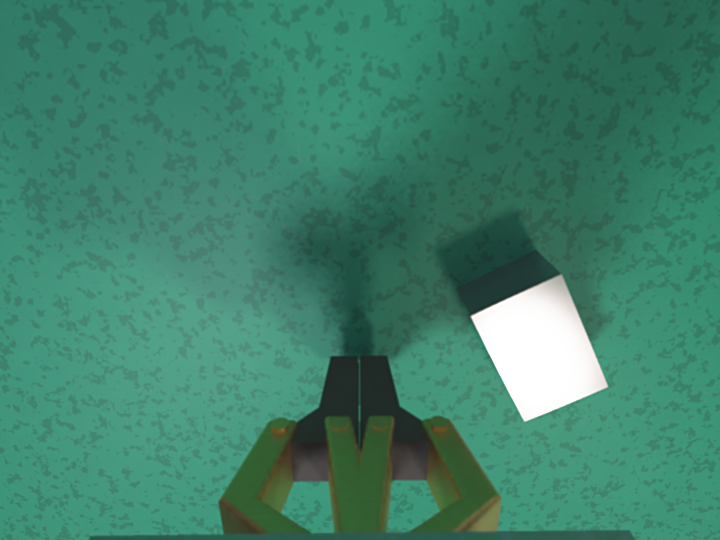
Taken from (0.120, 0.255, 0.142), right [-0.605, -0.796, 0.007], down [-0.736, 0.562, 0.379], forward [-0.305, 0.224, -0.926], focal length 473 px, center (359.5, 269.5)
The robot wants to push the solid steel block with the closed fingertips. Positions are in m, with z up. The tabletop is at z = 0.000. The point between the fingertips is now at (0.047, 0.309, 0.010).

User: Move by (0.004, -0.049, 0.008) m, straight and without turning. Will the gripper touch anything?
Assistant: Yes.

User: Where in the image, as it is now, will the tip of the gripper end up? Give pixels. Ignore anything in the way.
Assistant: (483, 292)

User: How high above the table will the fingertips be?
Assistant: 0.018 m

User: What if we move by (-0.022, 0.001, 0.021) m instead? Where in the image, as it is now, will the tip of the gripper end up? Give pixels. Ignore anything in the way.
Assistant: (400, 461)
